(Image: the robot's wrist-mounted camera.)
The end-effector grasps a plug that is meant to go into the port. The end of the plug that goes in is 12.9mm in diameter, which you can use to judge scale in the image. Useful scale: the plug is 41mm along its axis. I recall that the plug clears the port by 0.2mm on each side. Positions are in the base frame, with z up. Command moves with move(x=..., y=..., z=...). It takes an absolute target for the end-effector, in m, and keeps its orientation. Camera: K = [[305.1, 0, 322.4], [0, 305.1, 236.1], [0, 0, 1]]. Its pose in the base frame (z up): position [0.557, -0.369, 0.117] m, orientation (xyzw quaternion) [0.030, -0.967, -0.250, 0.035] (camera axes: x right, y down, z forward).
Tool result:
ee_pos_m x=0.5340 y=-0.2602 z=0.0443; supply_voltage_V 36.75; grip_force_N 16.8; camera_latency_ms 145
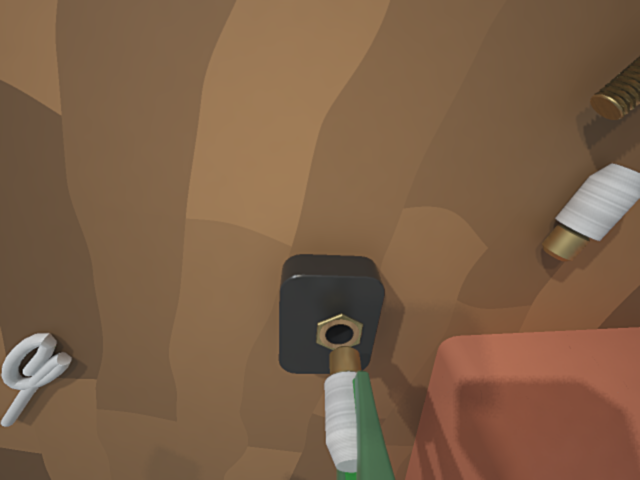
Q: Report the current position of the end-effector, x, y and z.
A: x=0.5340 y=-0.2602 z=0.0443
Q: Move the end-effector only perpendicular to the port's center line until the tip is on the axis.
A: move(x=0.5350, y=-0.2603, z=0.0443)
